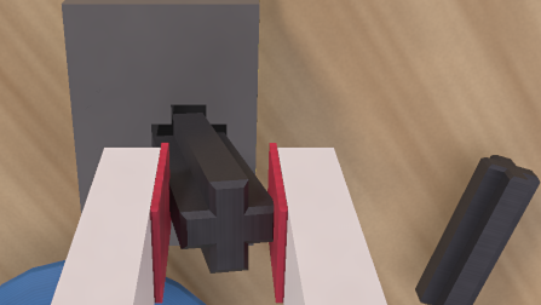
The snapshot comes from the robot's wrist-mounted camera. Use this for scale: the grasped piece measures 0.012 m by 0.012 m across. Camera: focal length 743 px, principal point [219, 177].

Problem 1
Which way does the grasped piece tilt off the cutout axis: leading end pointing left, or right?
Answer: Left
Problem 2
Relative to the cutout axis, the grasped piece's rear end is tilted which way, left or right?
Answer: Right
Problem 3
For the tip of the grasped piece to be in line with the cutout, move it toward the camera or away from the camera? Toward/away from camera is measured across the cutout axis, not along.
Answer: Away
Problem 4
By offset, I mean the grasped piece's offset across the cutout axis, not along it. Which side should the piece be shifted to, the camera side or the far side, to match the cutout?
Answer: The far side, 2.1 mm.
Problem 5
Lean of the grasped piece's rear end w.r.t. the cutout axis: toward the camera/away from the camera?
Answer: Toward
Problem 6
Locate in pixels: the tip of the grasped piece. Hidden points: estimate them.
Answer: [188, 147]
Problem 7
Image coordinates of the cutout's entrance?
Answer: [189, 140]
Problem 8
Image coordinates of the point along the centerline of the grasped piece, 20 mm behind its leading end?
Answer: [207, 185]
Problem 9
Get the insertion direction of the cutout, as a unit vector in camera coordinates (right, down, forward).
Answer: [0.00, -0.44, 0.90]
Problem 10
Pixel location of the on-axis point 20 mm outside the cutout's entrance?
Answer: [184, 192]
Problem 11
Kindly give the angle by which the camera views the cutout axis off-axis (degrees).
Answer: 24°
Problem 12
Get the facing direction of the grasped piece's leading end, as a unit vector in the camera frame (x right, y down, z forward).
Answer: [-0.18, -0.31, 0.93]
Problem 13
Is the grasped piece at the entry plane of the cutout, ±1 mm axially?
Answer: No
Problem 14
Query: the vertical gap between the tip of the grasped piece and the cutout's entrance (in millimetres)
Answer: 7.9 mm
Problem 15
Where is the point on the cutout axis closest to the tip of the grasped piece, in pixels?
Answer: [187, 158]
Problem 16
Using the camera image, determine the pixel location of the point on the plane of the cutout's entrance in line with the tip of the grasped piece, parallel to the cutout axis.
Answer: [189, 129]
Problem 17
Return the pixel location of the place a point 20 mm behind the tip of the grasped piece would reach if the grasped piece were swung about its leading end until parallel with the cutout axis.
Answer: [182, 204]
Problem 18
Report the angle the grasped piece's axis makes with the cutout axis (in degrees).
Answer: 13°
